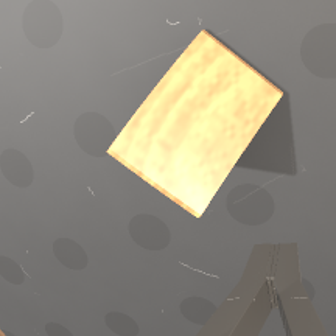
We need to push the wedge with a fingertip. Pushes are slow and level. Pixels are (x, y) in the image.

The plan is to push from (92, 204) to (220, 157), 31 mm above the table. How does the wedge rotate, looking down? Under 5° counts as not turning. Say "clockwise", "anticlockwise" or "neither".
anticlockwise
